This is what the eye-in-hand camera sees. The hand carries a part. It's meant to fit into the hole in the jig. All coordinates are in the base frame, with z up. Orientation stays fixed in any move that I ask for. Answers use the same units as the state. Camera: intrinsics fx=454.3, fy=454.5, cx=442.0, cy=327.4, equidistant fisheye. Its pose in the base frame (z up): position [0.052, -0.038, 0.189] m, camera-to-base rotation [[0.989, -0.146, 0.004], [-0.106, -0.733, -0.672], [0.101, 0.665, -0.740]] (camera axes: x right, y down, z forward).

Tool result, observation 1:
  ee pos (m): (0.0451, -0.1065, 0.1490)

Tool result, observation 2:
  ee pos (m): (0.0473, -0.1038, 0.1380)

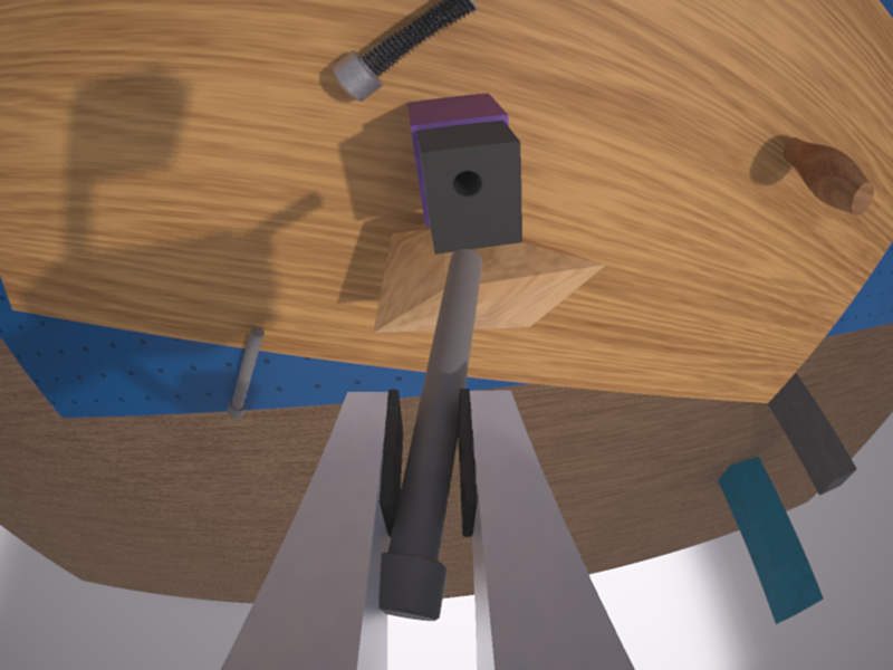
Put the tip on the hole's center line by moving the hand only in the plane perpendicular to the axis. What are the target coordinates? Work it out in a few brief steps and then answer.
Now at (0.0473, -0.1038, 0.1380)
Move by (0.0061, 0.0029, 0.0000)
x: 0.0473 + 0.0061 = 0.0534
y: -0.1038 + 0.0029 = -0.1009
z: 0.1380 + 0.0000 = 0.1380
=> (0.0534, -0.1009, 0.1380)
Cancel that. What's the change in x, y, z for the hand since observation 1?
(0.0022, 0.0027, -0.0110)
